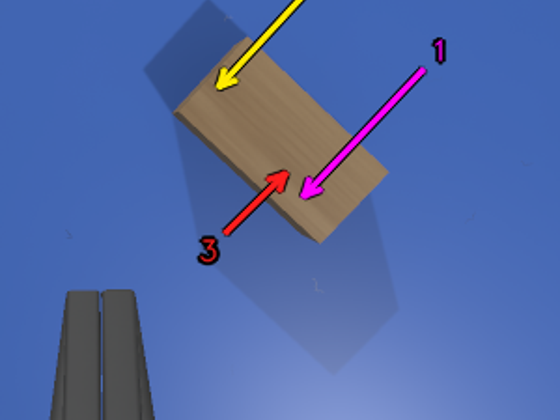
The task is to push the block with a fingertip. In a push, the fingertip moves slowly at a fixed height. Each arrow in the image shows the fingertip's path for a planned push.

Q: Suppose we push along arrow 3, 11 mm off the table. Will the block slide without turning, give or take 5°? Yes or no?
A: No
